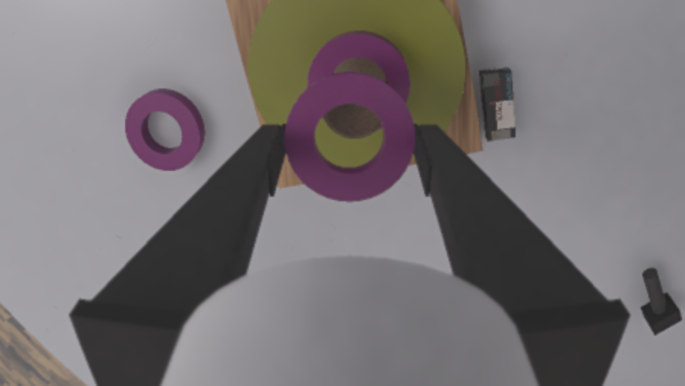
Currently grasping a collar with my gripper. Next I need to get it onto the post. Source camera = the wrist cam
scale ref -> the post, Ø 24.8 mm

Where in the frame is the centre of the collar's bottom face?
[349, 134]

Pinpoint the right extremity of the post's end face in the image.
[380, 115]

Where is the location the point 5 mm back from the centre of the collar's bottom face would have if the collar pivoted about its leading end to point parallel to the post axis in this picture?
[348, 139]

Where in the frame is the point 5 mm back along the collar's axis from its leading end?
[349, 136]

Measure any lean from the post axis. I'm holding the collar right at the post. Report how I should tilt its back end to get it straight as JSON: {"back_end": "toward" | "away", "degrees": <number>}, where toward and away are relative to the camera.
{"back_end": "away", "degrees": 11.1}

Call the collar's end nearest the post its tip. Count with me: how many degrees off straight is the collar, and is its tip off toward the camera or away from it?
11.1 degrees, away from the camera.

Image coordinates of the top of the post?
[353, 110]

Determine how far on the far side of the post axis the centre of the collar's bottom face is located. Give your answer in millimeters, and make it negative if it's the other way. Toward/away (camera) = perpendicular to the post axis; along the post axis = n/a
+6

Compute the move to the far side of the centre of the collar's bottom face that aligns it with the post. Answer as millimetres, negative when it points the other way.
-6

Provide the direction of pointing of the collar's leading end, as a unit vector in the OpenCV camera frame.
[-0.03, -0.09, 1.00]

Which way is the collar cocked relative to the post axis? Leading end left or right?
Left

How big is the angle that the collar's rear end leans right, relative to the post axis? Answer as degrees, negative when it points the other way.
+3.9

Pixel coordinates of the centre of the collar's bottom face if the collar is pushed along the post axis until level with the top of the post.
[350, 126]

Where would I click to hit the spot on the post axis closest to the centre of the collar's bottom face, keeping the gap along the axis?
[352, 118]

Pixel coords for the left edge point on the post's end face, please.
[326, 105]
